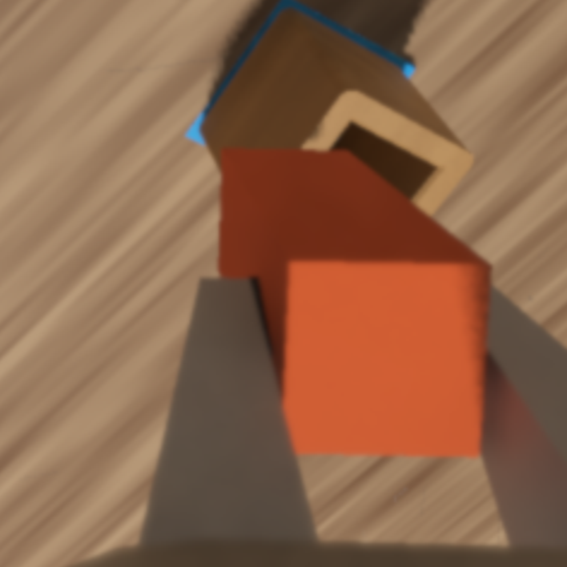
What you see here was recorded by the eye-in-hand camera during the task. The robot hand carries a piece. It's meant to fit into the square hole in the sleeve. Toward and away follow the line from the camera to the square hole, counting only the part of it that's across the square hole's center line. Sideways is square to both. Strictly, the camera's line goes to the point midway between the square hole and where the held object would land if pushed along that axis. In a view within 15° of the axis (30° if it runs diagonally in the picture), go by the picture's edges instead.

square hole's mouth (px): [360, 192]
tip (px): [281, 210]
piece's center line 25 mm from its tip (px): [304, 243]
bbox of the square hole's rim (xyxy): [281, 122, 440, 257]
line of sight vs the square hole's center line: 38°
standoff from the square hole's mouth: 16 mm
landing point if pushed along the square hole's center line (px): [251, 157]
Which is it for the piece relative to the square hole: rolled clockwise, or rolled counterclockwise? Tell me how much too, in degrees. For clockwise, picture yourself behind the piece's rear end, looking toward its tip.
30° counterclockwise
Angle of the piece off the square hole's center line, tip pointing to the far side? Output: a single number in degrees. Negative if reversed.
25
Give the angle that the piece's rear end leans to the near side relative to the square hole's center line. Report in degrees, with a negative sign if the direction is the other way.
25
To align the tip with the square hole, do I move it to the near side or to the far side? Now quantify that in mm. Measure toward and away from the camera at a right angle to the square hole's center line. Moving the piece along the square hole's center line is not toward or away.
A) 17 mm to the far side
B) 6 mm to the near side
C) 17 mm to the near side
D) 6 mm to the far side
A
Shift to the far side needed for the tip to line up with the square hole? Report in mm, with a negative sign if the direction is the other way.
17
